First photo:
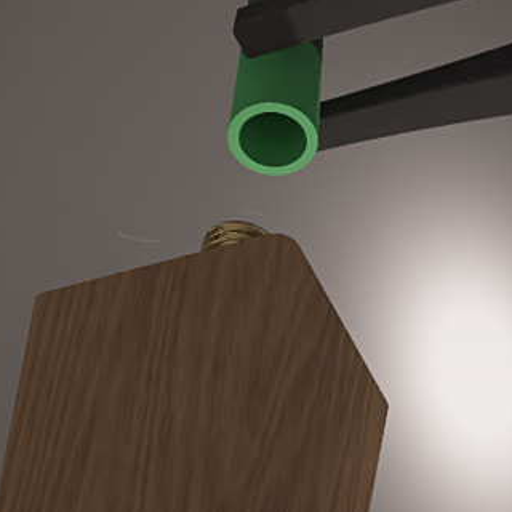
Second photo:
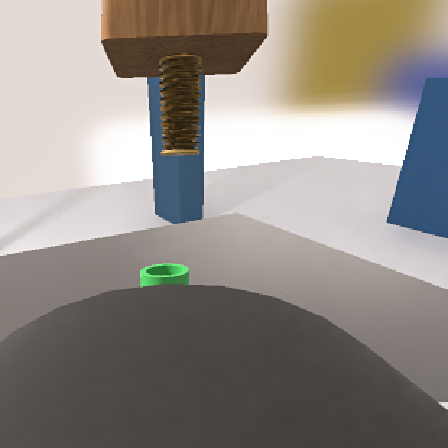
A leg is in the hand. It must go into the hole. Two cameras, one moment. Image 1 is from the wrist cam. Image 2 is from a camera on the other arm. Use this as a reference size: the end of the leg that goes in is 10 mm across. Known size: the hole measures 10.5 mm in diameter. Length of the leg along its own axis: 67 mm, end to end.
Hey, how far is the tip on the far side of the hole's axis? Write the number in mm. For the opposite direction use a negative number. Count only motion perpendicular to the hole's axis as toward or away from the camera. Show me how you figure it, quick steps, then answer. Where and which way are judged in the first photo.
The first photo: tip at [240, 247], hole at [272, 140]
The second photo: tip at [180, 154], hole at [164, 270]
Let g be the gap along the axis, d the offset away from the first photo's camera, and s the offset to the right in the first photo
s ≈ -2.8 mm
In the first photo it looks 14.1 mm out along the axis: 0.61 g + 0.79 d + 0.01 s = 14.1
In the second photo it looks 27.8 mm out along the axis: 0.96 g + 0.13 d - 0.23 s = 27.8
Solving: g = 28.9 mm, d = -4.4 mm
Answer: -4.4
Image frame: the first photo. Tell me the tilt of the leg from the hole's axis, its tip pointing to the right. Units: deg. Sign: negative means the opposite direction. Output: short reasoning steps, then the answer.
Tip at [240, 247]
30 mm back along its center line: [204, 434]
If it were straight, that would be at [217, 435]
The difference has a component of 12.3 px to the left
At about 9.24 px/mm, that's 12.3 / 9.24 = 1.3 mm
Its tail end leans asin(1.3 / 30) = 2° that way, so its tip points to the right
Answer: +2
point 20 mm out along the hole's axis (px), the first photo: [263, 228]
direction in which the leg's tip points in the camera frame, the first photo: [0.05, -0.72, 0.69]
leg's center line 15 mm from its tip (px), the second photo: [180, 81]
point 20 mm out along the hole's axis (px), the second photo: [161, 193]
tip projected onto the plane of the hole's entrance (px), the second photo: [182, 269]
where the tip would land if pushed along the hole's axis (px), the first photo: [257, 114]
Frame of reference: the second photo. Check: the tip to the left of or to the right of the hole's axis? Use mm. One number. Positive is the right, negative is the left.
+5.2
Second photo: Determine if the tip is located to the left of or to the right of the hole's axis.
right
